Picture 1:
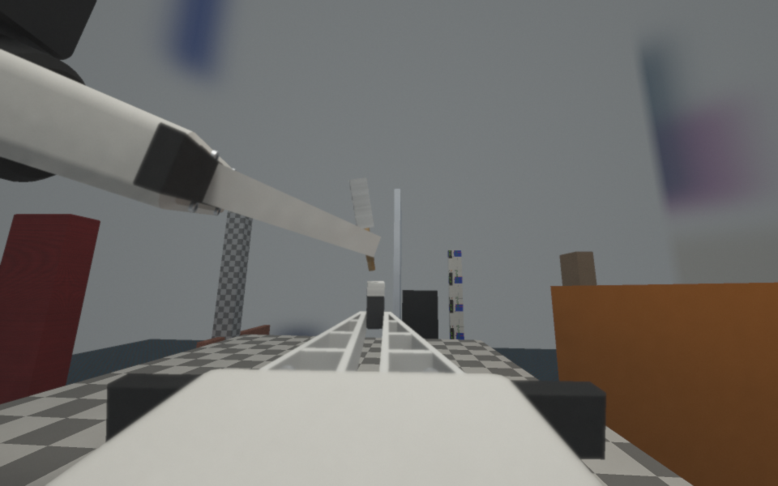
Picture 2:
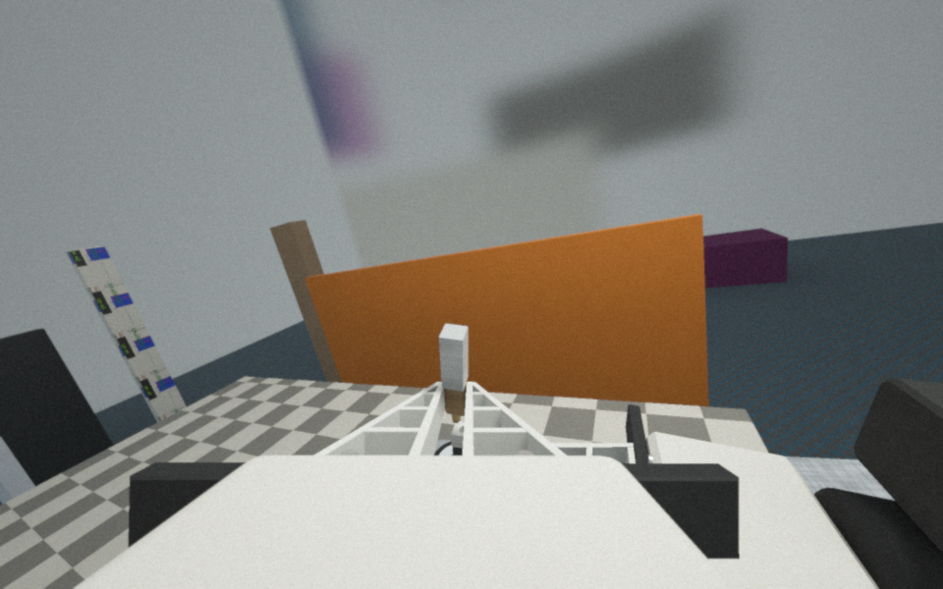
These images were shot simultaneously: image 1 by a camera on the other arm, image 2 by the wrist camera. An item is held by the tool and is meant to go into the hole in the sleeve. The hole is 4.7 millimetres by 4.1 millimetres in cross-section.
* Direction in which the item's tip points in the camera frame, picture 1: [0.15, 0.98, 0.12]
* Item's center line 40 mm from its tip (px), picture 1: (360, 197)
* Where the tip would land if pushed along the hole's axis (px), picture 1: (371, 281)
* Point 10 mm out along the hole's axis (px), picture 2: (461, 410)

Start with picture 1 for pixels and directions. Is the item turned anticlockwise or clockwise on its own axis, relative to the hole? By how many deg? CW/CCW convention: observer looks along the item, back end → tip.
Unclear from this view: somewhere between 16° clockwise and 14° anticlockwise. A closer look or another angle would help.
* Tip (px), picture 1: (372, 270)

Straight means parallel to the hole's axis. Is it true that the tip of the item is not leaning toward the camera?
Yes

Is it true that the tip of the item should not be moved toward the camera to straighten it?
No
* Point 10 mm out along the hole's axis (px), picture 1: (376, 263)
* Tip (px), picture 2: (456, 420)
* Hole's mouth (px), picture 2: (463, 428)
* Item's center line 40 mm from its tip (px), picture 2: (454, 350)
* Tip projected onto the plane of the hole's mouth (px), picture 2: (457, 431)

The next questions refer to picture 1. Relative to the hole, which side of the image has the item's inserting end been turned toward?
Right

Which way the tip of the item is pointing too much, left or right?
It points too much to the right.

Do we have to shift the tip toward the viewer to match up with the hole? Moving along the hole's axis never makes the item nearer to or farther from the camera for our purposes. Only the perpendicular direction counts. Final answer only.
Yes
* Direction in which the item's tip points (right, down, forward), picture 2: [-0.01, 0.87, 0.49]
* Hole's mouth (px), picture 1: (375, 281)

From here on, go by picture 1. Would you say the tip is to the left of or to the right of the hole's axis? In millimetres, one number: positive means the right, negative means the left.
-2.1
